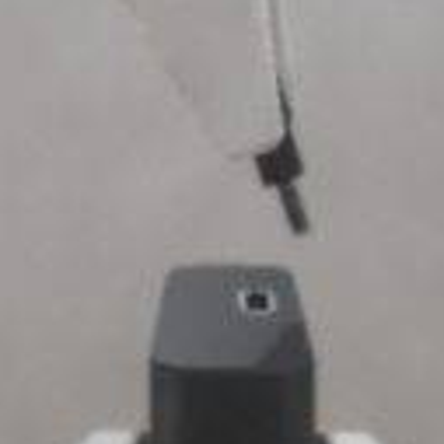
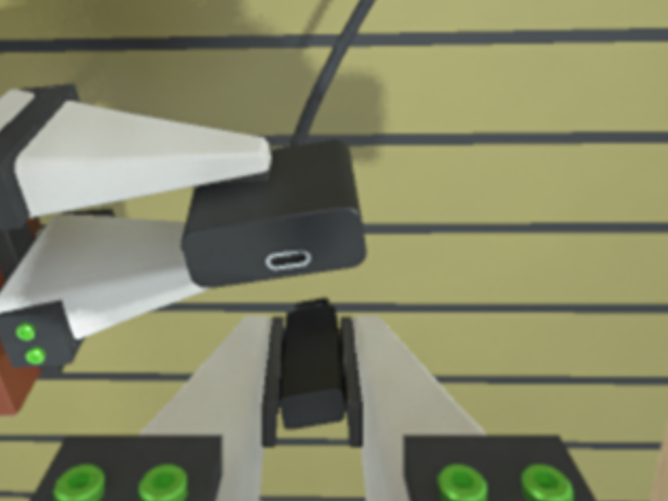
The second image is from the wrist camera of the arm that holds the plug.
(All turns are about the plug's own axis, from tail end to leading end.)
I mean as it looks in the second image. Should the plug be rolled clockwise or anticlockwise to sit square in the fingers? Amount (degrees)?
10° clockwise

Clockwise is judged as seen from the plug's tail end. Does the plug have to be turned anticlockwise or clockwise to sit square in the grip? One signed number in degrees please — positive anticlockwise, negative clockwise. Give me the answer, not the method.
-10
